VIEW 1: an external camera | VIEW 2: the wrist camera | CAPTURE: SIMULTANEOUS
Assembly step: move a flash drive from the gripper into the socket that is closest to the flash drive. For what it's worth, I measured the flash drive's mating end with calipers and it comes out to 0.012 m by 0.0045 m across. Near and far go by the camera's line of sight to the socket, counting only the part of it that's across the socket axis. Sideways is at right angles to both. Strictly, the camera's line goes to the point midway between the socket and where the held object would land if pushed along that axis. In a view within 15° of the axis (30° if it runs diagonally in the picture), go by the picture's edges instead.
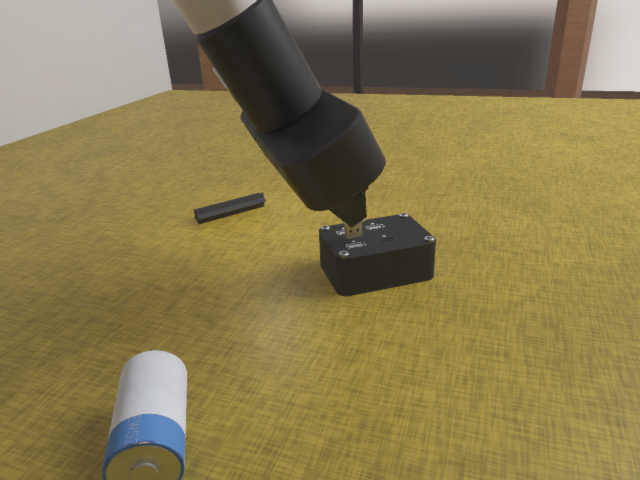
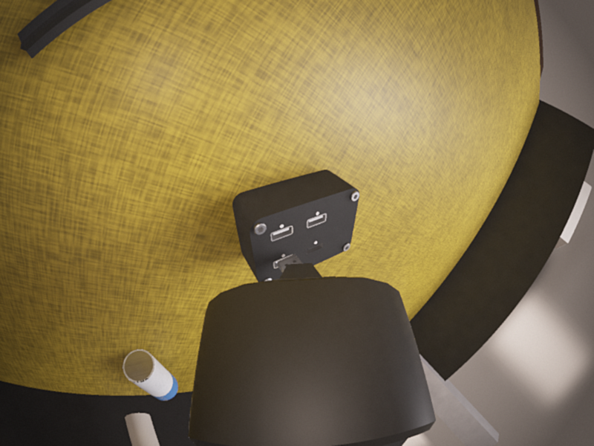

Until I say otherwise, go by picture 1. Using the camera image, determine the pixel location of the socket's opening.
[356, 245]

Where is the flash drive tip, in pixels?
[353, 236]

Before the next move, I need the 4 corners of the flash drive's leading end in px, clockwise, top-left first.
[344, 237], [360, 234], [362, 236], [346, 239]

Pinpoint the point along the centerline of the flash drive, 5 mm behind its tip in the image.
[353, 230]

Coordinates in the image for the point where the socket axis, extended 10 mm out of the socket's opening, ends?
[355, 232]

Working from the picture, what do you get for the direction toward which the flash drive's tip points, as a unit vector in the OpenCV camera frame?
[0.06, 0.91, 0.41]

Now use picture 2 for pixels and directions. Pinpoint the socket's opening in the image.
[283, 261]

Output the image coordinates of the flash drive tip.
[286, 260]

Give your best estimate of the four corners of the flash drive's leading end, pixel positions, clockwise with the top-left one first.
[276, 261], [294, 253], [295, 258], [277, 266]

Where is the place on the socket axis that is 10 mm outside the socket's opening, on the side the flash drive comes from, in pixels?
[291, 272]

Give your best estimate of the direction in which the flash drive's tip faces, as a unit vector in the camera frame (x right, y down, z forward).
[-0.50, -0.50, 0.71]

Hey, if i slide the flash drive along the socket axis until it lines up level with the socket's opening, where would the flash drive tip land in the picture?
[283, 255]

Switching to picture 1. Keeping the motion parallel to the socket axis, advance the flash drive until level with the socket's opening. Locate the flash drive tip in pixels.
[353, 241]

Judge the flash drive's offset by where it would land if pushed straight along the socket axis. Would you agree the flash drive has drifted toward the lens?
No

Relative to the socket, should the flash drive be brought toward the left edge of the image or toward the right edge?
It should be brought toward the right edge.

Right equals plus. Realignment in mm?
2 mm
